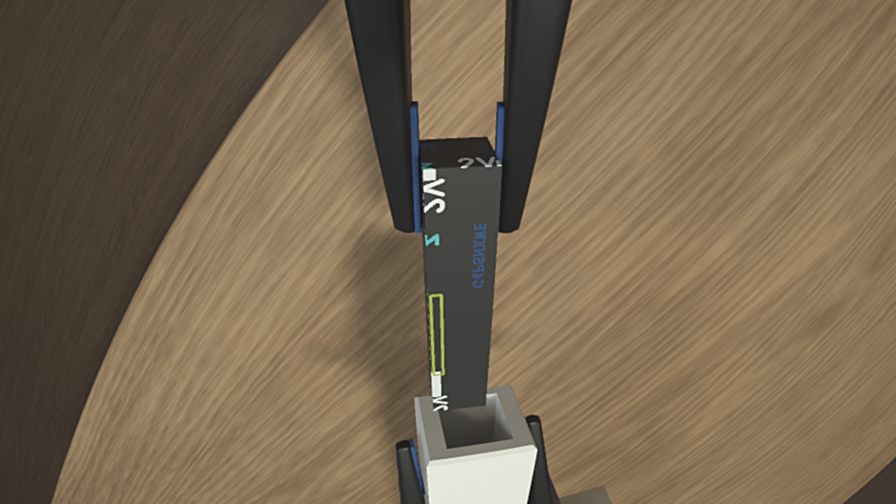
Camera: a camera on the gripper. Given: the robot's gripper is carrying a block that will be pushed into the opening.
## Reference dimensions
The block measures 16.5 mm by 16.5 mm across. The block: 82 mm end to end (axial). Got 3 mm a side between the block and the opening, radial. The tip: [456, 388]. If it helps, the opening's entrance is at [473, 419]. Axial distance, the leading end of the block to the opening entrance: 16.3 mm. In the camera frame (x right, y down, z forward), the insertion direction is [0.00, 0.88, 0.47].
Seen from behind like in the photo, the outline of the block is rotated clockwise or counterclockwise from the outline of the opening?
clockwise
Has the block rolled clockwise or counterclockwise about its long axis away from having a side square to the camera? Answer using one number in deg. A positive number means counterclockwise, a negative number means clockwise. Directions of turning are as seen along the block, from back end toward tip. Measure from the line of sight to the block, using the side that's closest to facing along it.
7.6
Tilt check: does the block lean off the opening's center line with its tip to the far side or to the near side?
far side
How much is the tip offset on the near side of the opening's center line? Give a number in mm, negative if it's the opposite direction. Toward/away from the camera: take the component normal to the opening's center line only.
1
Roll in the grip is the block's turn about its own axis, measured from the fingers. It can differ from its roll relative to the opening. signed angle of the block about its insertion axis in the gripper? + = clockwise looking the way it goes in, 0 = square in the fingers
-7.5°
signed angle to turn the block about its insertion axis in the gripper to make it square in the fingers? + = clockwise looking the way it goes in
+7.5°
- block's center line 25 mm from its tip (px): [456, 334]
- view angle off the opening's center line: 41.6°
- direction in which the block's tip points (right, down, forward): [-0.01, 0.82, 0.57]
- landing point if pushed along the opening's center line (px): [456, 421]
